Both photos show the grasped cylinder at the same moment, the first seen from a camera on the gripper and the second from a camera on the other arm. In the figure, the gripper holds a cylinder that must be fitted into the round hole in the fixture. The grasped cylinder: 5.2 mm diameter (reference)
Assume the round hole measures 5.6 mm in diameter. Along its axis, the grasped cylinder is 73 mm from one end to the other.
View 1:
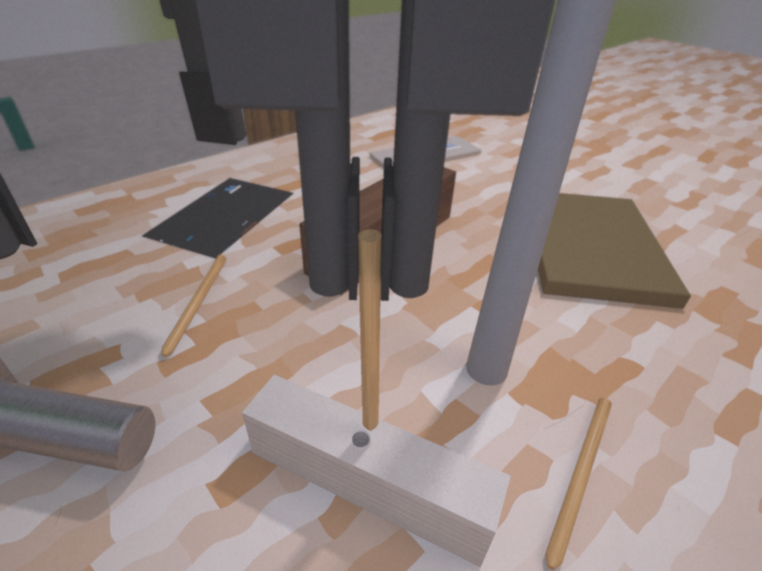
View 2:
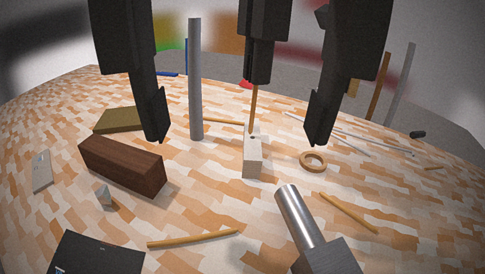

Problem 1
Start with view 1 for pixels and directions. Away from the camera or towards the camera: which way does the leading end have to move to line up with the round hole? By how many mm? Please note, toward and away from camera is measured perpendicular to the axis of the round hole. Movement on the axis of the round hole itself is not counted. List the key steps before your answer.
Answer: View 1: leading end at (370, 427), round hole at (360, 438)
View 2: leading end at (250, 133), round hole at (252, 137)
Let g be the gap along the axis, d the offset away from view 1's camera, and s the offset to the right in view 1
s ≈ 3.1 mm
In view 1 it looks 3.1 mm out along the axis: 0.53 g + 0.85 d - 0.02 s = 3.1
In view 2 it looks 3.4 mm out along the axis: 0.84 g - 0.28 d + 0.47 s = 3.4
Solving: g = 2.9 mm, d = 1.9 mm
Final answer: towards, 1.9 mm
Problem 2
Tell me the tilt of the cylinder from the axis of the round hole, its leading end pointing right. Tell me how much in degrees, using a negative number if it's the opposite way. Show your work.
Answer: Leading end at (370, 427)
50 mm back along its center line: (370, 312)
If it were straight, that would be at (374, 312)
The difference has a component of 4.2 px left
At about 4.01 px/mm, that's 4.2 / 4.01 = 1.0 mm
Its top leans asin(1.0 / 50) = 1° that way, so its leading end points right
Final answer: 1
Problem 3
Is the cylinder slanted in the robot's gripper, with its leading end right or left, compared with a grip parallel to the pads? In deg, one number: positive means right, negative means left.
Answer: 1
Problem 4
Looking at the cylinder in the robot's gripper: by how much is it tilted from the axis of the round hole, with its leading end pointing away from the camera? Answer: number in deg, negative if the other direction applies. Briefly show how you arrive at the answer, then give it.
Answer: If it were straight, the cylinder would be seen about 33° from end-on
It's seen about 33° from end-on
Its top leans 33 - 33 = 0°
Final answer: 0
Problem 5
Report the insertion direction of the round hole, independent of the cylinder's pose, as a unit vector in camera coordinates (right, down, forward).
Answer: [-0.02, 0.78, 0.63]
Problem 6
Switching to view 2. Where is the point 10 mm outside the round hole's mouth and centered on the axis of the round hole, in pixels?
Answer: (253, 129)
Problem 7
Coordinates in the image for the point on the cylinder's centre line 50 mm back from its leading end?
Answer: (255, 91)
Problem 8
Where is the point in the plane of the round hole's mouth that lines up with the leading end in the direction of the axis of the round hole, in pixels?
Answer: (249, 136)
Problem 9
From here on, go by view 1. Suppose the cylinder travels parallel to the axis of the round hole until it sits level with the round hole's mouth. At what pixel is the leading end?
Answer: (370, 433)
